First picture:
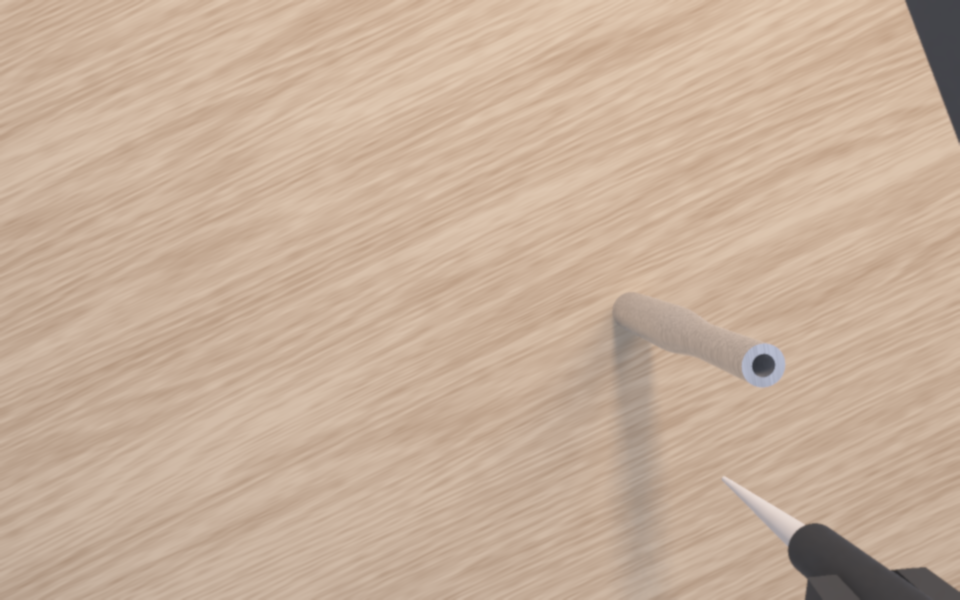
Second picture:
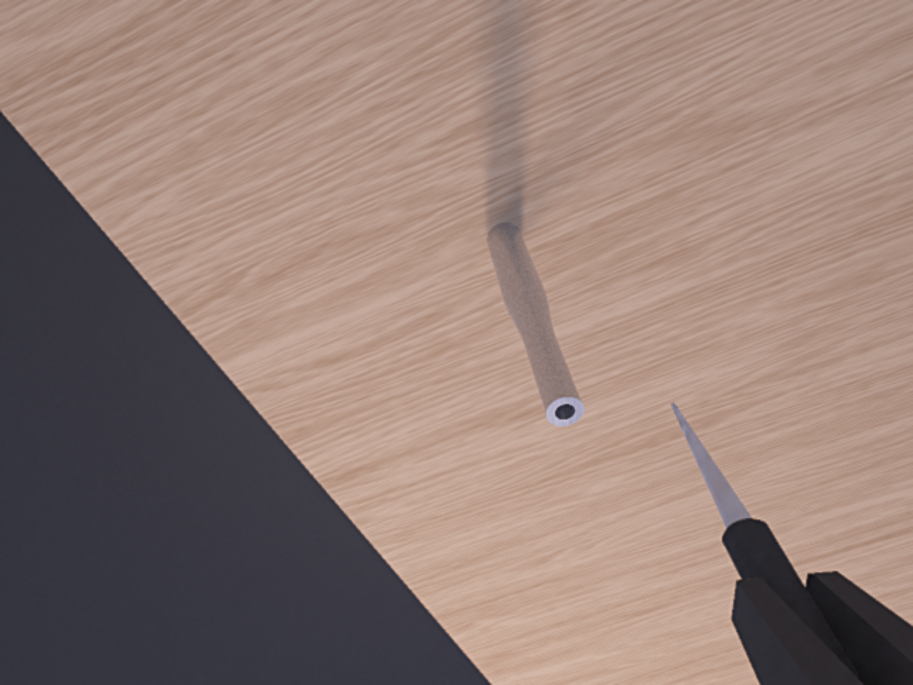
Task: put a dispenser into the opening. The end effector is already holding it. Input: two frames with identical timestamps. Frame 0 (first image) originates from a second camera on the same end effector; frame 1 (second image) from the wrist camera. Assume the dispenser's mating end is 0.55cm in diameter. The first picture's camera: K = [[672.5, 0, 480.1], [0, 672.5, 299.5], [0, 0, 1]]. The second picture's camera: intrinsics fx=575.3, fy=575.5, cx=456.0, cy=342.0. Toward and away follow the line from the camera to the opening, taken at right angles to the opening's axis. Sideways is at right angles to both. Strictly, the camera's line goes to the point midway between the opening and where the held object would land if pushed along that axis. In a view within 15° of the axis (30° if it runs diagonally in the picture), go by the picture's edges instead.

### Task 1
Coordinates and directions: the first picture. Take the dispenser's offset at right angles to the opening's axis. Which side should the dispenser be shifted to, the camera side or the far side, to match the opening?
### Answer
The far side, 5 mm.

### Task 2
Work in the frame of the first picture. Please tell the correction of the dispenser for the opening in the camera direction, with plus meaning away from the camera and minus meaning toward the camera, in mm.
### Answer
+5 mm

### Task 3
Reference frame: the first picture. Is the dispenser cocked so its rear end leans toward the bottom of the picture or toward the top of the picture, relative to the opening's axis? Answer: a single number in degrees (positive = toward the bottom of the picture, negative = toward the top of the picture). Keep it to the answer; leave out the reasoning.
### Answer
-2.0

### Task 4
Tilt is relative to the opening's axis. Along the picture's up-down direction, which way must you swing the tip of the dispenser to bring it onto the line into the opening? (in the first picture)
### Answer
Upward

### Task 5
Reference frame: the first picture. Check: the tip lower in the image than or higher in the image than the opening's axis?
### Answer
Lower

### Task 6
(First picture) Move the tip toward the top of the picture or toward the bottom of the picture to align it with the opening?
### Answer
Up

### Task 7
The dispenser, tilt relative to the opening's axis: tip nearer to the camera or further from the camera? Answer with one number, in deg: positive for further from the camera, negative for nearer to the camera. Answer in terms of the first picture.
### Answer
1.2

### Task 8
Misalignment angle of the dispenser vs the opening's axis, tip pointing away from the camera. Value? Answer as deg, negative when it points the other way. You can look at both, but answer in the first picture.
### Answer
1.2
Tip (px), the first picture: (724, 478)
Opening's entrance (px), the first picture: (763, 365)
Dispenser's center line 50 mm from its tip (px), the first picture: (861, 586)
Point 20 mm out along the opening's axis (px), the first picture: (804, 382)
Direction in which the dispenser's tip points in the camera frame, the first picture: [-0.05, -0.05, 1.00]
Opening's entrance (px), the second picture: (565, 412)
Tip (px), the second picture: (672, 404)
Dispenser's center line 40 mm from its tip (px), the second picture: (752, 547)
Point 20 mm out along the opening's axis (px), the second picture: (582, 461)
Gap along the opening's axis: 22 mm
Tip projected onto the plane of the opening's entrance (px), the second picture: (641, 352)
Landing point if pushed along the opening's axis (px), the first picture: (688, 447)

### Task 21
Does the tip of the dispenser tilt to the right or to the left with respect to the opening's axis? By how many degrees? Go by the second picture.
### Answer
Right, 1.1°

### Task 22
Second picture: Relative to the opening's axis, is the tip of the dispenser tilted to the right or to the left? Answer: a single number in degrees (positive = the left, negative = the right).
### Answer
-1.1

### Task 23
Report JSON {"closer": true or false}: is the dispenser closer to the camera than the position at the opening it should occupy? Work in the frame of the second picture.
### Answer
{"closer": true}
